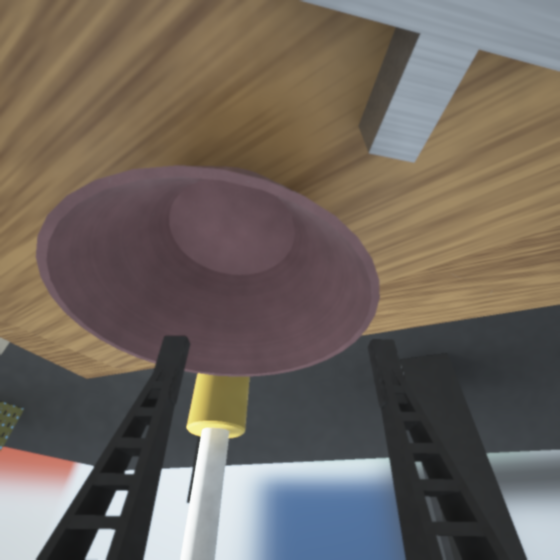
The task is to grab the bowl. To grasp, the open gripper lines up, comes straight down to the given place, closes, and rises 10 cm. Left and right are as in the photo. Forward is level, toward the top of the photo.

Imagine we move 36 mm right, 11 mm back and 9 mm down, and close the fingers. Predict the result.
The fingers miss it, and close on air.

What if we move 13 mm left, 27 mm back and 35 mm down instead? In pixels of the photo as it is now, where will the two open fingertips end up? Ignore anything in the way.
(191, 309) and (325, 312)

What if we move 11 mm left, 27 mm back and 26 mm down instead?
(190, 322) and (329, 325)
